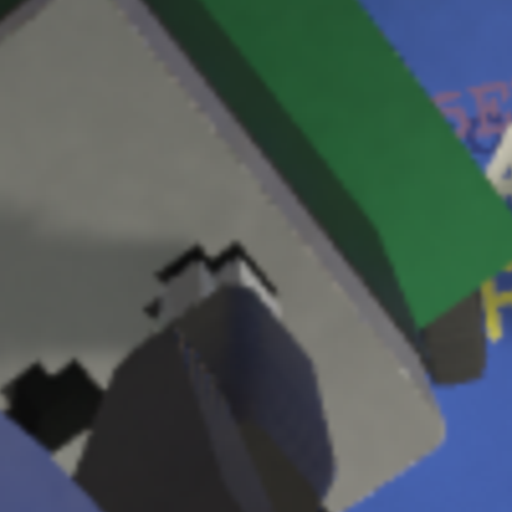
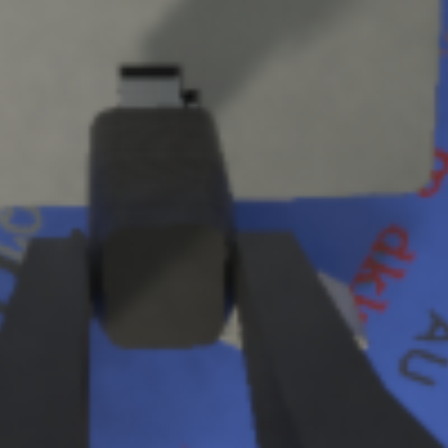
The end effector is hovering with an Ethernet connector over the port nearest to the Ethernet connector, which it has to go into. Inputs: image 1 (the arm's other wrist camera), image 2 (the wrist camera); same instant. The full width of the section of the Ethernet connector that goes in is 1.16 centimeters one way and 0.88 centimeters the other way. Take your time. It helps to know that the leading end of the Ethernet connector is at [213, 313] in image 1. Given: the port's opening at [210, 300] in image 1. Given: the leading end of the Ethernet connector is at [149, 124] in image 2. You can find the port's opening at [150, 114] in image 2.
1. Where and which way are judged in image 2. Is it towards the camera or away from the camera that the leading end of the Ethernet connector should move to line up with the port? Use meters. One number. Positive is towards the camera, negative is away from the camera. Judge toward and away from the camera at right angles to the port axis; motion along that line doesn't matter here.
0.0000
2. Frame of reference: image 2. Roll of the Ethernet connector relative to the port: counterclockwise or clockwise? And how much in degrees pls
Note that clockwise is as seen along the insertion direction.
0°
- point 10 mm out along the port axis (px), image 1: [213, 336]
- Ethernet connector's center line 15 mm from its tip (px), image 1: [217, 370]
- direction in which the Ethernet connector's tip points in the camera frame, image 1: [-0.02, -0.32, 0.95]
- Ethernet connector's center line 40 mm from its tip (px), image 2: [163, 279]
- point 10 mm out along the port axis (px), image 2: [153, 144]
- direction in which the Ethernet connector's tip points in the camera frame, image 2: [-0.02, -0.32, 0.95]
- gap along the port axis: 0.0034 m
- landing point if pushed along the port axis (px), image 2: [148, 115]
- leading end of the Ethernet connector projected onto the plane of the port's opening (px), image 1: [212, 302]
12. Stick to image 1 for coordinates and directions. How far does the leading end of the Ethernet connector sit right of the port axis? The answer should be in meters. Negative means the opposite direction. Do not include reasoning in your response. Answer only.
0.0001
